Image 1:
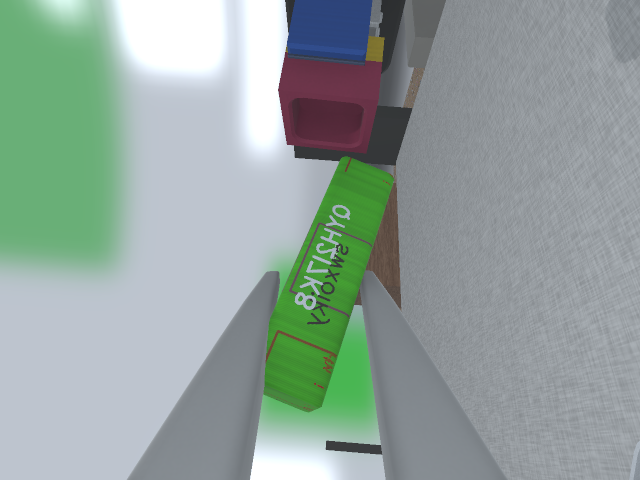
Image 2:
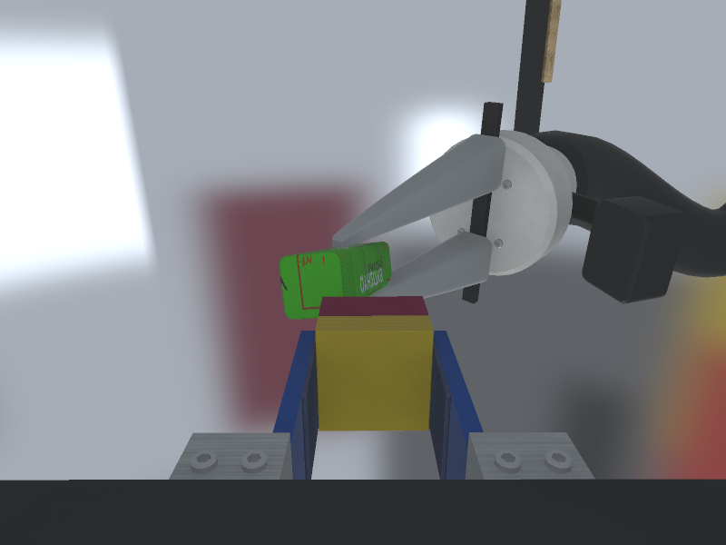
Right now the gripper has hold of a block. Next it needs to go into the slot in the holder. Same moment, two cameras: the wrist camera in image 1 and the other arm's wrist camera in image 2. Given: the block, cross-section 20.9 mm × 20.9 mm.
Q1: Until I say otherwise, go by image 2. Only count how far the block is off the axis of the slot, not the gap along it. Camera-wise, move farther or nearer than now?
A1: Farther

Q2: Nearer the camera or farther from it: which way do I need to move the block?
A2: Farther from it.

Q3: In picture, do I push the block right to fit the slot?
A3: Yes

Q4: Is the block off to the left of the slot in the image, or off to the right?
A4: It's off to the left.

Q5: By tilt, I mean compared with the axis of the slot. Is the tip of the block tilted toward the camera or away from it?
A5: toward

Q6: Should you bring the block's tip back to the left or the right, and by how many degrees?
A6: The right, 16°
